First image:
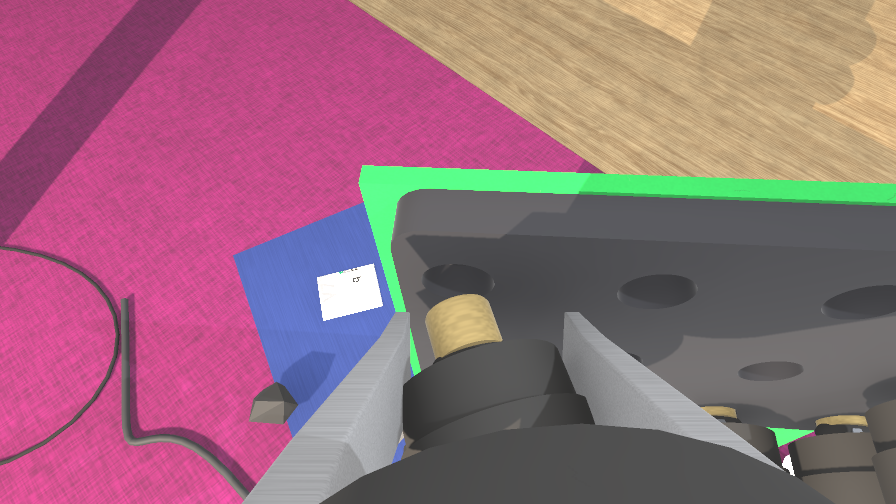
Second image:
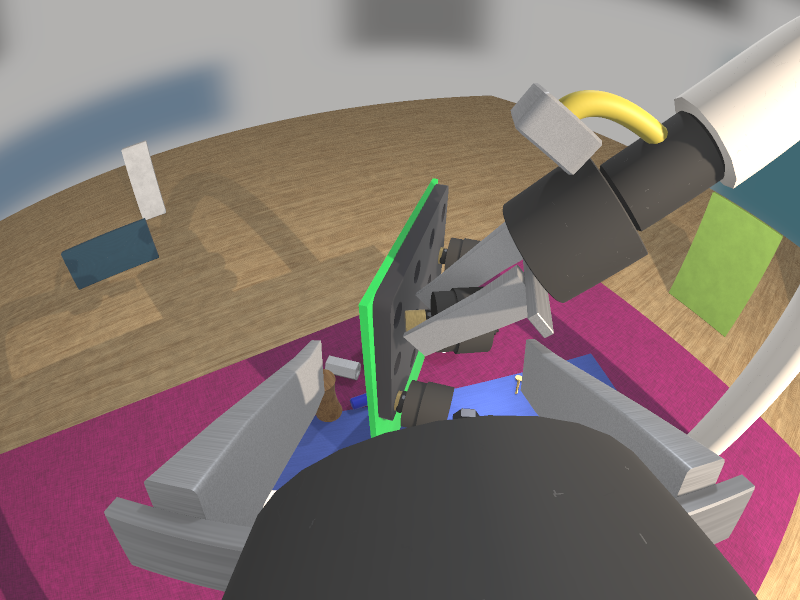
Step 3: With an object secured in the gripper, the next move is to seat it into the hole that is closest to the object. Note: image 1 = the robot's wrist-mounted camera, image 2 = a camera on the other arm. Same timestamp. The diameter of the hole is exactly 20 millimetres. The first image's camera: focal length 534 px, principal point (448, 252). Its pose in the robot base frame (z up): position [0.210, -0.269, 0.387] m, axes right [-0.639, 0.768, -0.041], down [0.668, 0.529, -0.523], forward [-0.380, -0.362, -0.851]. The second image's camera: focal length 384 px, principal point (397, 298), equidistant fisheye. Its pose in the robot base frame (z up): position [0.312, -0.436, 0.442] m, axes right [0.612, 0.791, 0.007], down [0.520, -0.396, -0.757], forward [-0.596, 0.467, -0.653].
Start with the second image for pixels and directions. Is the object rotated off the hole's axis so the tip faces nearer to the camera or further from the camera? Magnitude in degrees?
nearer, 14°

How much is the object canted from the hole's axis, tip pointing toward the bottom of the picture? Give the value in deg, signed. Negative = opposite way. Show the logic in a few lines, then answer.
Tip at (405, 323)
10 mm back along its center line: (419, 322)
If it were straight, that would be at (419, 326)
The difference has a component of 3.7 px toward the top of the picture
At about 1.42 px/mm, that's 3.7 / 1.42 = 2.6 mm
Its back end leans asin(2.6 / 10) = 15° that way, so its tip points toward the bottom of the picture
Answer: 15

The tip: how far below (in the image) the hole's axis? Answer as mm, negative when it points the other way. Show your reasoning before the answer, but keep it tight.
Tip at (405, 323), hole at (398, 315)
Gap along the axis ≈ 5.5 mm
Pushed straight in, it lands at (397, 321)
Its miss has a component of 6.5 px toward the bottom of the picture
Scale that way ≈ 1.42 px/mm
Offset = 6.5 / 1.42 = 4.6 mm
Answer: 4.6

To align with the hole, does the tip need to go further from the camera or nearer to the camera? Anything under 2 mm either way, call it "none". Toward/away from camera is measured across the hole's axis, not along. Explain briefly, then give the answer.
The second image: tip at (405, 323), hole at (398, 315)
The first image: tip at (456, 311), hole at (457, 282)
Let g be the gap along the axis, d the offset away from the second image's camera, and s the offset downward in the second image
s ≈ 4.6 mm
In the second image it looks 6.4 mm out along the axis: 0.98 g + 0.21 d = 6.4
In the first image it looks 0.3 mm across the axis (right is positive): 0.75 d - 0.66 s = 0.3
Solving: g = 5.6 mm, d = 4.4 mm
Answer: nearer
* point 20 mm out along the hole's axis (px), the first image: (452, 352)
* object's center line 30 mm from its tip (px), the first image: (490, 415)
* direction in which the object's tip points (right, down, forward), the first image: [-0.27, -0.80, 0.53]
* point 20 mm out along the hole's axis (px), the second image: (425, 321)
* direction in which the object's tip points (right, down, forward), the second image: [-1.00, 0.05, -0.03]
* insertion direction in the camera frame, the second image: [-0.96, -0.20, 0.22]
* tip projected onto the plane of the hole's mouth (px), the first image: (458, 293)
